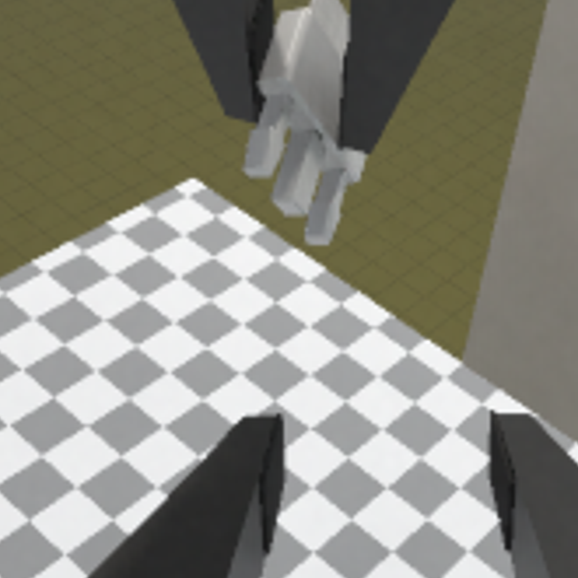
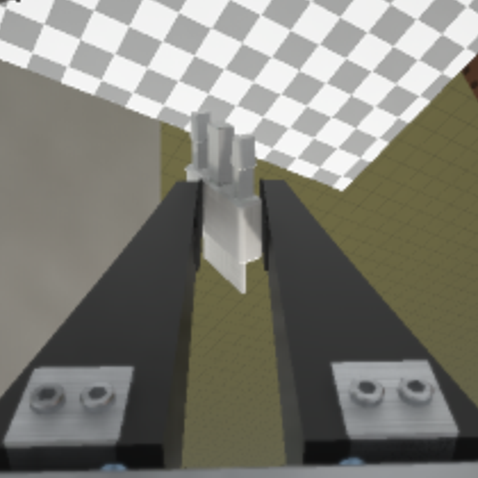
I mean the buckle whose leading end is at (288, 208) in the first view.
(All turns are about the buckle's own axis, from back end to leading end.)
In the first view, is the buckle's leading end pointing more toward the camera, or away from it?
toward
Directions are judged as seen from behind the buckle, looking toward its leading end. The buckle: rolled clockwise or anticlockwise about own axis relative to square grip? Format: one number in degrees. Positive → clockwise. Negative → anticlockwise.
30.3
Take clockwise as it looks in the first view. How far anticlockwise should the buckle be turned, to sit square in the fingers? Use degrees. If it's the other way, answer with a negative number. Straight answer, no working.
-30.3
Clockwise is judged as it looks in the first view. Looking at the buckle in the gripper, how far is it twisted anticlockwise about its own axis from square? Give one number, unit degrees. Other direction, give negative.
30.3
